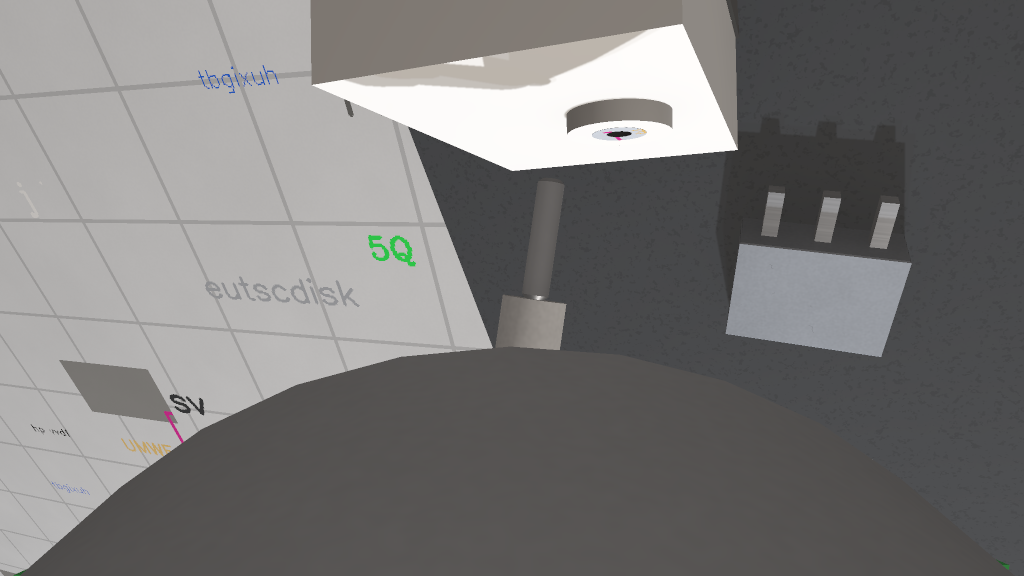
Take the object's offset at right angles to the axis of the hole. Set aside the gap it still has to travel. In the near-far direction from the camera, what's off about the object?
It's too near the camera.
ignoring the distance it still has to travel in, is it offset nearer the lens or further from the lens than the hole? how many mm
nearer the lens, 18.2 mm
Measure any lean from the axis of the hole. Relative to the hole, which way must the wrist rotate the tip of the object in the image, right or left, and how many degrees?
Left, 9 degrees
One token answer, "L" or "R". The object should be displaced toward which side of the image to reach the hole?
R
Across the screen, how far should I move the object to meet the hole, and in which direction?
10.9 mm to the right
